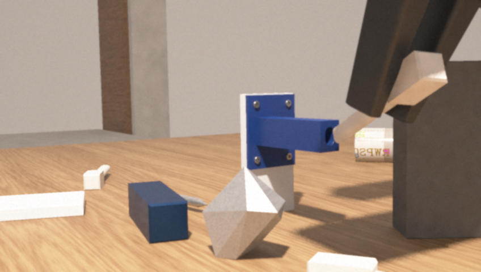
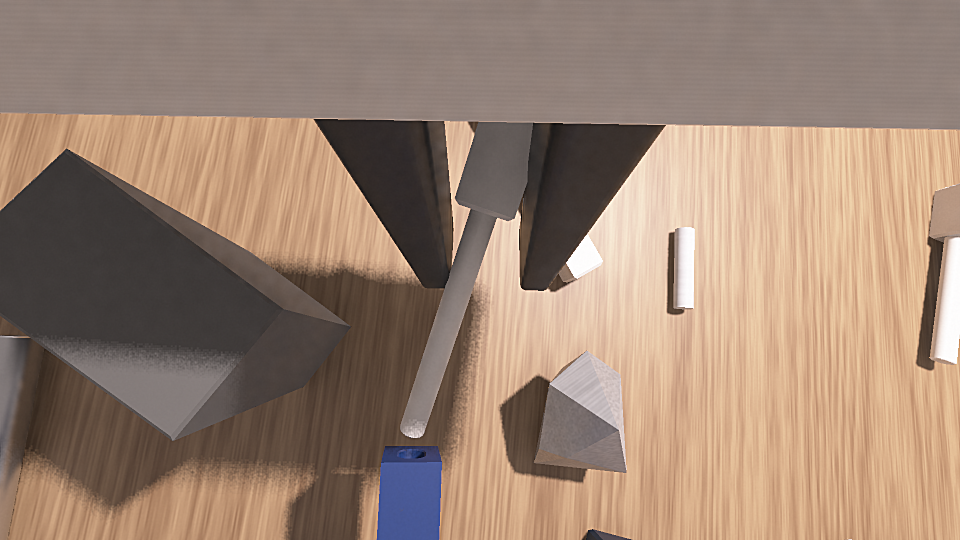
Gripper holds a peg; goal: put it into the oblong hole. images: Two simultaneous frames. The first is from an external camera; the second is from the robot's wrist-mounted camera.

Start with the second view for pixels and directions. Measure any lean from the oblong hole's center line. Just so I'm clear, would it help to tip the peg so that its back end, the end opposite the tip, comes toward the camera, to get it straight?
No

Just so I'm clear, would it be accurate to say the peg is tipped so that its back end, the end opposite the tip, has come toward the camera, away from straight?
Yes

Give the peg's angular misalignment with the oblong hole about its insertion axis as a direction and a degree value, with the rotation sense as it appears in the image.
clockwise 9 deg

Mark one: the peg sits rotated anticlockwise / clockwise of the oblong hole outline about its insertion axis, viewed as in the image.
clockwise

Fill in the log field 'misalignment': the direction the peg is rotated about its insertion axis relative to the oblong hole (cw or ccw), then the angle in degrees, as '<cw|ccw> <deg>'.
cw 9

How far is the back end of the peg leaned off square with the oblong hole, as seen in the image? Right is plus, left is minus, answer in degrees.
14°

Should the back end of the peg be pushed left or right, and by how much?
Left, 14°

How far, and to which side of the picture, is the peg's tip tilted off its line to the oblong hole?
14° to the left
